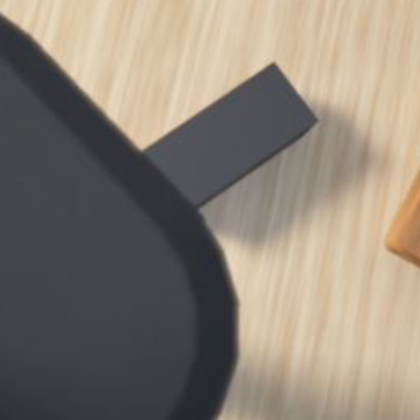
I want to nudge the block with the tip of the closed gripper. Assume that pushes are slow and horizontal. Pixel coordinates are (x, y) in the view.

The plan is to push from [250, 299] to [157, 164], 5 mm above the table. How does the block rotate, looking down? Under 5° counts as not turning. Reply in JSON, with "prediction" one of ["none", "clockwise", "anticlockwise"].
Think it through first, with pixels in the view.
In the view, it goes mostly up.
The center of mass is at [225, 144]. Projected to the push's height, it's at [224, 148].
The push's line passes left of the center of mass.
Pushing up, left of the center of mass, turns it clockwise.
Answer: {"prediction": "clockwise"}
